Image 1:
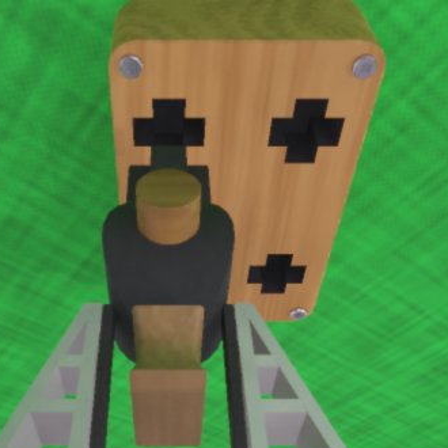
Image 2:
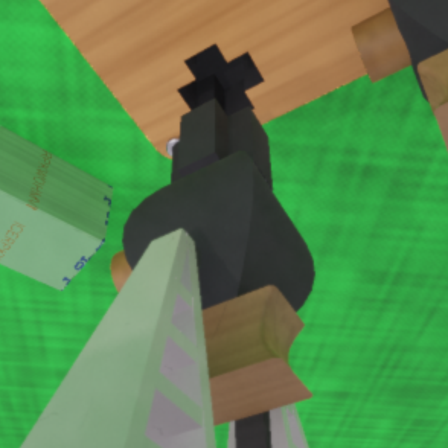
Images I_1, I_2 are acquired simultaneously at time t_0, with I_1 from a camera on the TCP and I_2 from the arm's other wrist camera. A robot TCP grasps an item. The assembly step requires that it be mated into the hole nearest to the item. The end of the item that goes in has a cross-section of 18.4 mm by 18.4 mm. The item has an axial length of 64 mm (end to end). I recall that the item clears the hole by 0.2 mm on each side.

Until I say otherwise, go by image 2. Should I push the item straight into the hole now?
Yes. It's lined up and straight, so slide it straight in.
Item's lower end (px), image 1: [168, 178]
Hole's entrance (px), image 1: [168, 132]
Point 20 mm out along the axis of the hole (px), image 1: [169, 178]
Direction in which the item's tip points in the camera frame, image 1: [0.00, -0.77, 0.64]
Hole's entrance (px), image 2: [220, 85]
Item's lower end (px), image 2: [220, 138]
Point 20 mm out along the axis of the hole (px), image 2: [220, 137]
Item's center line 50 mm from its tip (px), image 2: [222, 325]
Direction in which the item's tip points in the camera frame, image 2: [0.00, -0.77, 0.64]
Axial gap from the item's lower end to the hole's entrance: 20.3 mm
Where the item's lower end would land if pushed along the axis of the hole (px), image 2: [220, 86]
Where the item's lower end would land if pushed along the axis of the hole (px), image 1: [168, 131]
